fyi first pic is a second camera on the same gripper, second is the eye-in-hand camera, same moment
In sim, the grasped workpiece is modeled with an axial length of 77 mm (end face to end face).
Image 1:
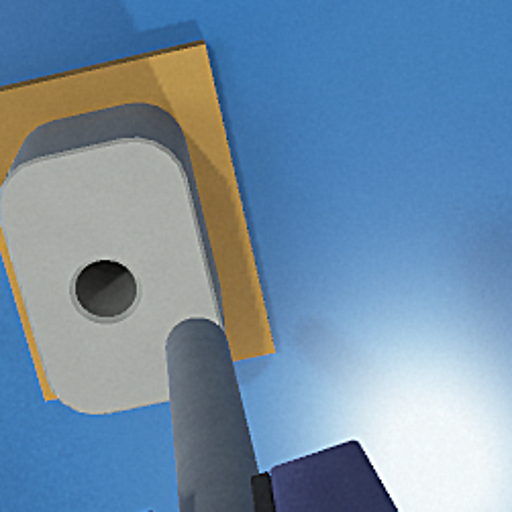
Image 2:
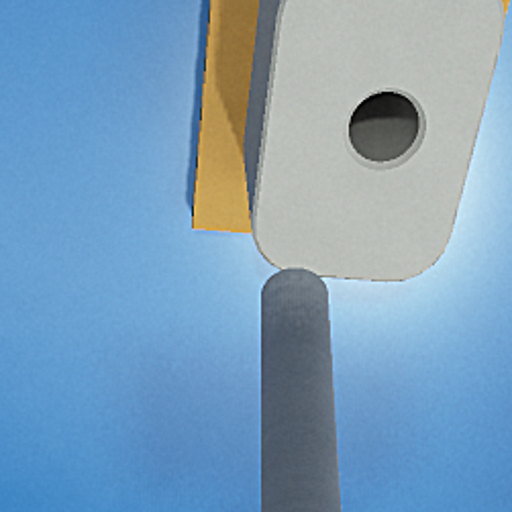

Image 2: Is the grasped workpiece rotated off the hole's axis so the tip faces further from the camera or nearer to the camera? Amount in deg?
nearer, 3°
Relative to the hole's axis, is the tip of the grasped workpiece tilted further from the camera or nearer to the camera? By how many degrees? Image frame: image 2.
nearer, 3°
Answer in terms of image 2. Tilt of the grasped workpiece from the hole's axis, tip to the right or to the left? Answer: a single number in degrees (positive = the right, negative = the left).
4
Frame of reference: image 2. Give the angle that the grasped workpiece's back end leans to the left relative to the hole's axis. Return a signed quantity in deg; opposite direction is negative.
4
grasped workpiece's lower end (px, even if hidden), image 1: (196,344)
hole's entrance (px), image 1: (105,290)
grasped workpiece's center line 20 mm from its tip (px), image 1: (205,399)
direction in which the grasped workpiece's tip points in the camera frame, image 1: [-0.03, -0.23, 0.97]
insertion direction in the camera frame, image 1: [0.01, -0.30, 0.95]
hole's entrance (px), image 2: (384,130)
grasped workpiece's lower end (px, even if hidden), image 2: (294,292)
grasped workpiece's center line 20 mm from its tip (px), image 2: (297,390)
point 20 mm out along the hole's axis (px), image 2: (403,192)
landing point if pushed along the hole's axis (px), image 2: (273,149)
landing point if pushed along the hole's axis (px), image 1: (192,246)
